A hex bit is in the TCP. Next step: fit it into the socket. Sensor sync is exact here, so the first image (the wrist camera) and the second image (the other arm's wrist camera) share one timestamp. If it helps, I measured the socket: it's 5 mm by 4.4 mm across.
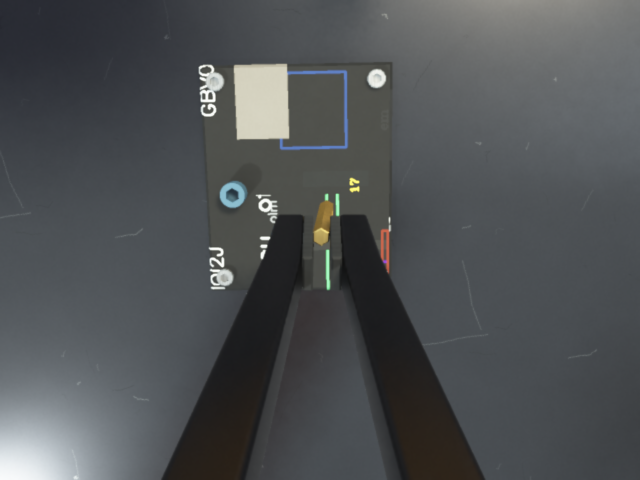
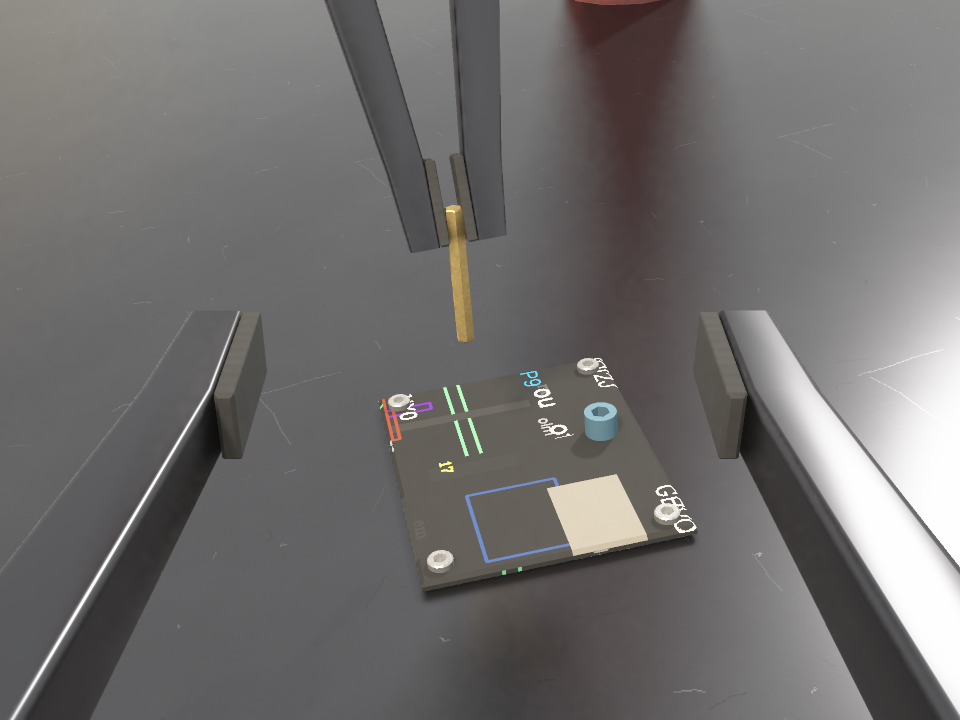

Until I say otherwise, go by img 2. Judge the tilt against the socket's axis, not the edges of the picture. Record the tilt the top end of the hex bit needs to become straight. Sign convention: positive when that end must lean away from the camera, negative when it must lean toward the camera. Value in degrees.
-4°
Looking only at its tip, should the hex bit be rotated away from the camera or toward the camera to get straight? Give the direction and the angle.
Away from the camera, 4°
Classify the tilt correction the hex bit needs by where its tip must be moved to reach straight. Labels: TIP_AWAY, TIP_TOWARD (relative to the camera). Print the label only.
TIP_AWAY
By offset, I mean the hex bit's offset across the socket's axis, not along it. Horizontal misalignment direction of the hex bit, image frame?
left
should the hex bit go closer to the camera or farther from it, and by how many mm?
farther from the camera, 6.1 mm
